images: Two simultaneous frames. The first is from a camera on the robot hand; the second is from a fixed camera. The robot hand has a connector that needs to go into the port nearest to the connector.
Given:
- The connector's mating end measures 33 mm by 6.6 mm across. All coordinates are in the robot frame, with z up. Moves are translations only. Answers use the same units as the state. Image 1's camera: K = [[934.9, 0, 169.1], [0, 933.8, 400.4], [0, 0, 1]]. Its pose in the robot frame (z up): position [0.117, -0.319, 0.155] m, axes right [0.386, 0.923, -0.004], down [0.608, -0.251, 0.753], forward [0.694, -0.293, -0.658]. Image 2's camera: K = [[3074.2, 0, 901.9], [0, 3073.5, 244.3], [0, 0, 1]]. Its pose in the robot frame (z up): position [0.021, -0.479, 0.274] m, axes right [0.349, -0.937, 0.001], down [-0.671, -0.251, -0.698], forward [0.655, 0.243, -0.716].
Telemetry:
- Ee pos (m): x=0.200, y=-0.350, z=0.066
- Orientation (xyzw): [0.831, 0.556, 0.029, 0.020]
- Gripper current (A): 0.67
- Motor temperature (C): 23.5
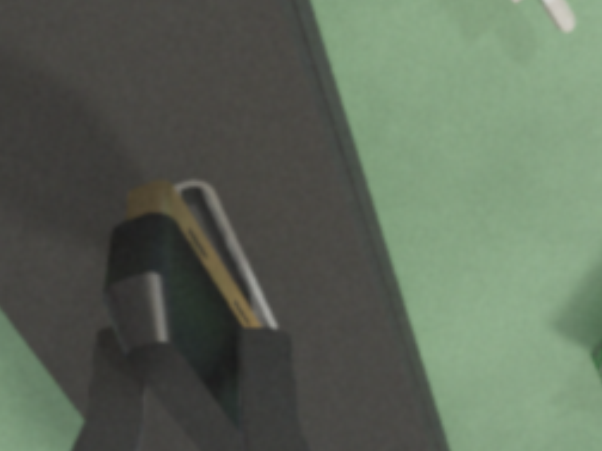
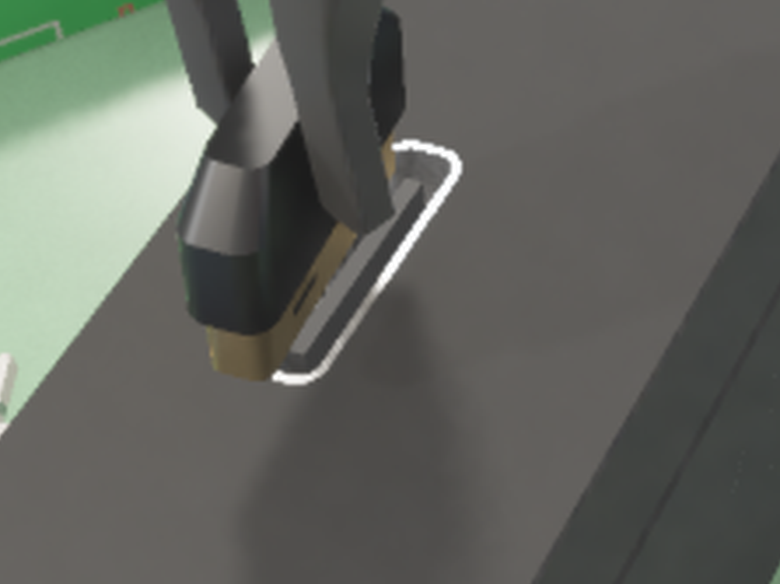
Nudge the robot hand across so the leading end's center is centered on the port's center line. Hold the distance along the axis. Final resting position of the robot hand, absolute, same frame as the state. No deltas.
x=0.209, y=-0.350, z=0.066
